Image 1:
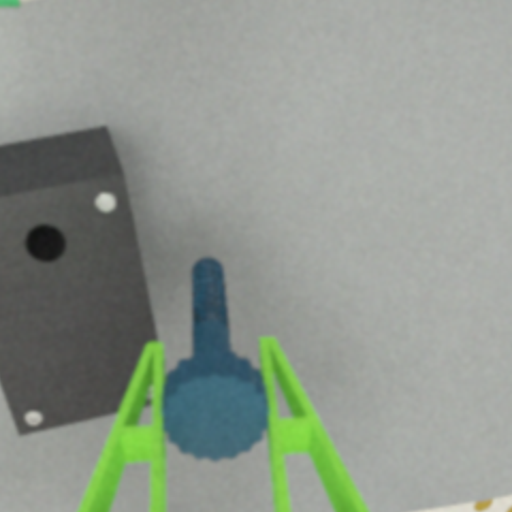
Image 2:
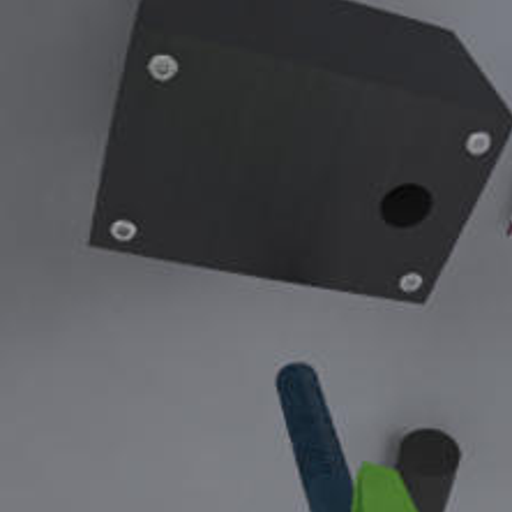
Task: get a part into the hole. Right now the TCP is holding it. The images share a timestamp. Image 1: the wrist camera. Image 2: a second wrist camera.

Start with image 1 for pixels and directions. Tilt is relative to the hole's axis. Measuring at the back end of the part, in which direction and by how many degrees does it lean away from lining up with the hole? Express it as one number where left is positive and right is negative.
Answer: +10°
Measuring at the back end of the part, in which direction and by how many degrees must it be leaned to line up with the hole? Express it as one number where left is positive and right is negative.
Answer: -10°
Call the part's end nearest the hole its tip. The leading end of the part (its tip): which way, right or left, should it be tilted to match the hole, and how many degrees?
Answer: Left, 10°
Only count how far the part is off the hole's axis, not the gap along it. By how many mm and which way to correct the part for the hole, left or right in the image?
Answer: 34.6 mm left
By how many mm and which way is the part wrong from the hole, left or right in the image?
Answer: 34.6 mm right
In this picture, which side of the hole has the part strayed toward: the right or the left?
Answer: It has strayed toward the right.
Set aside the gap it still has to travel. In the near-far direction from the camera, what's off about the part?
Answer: It's too far from the camera.
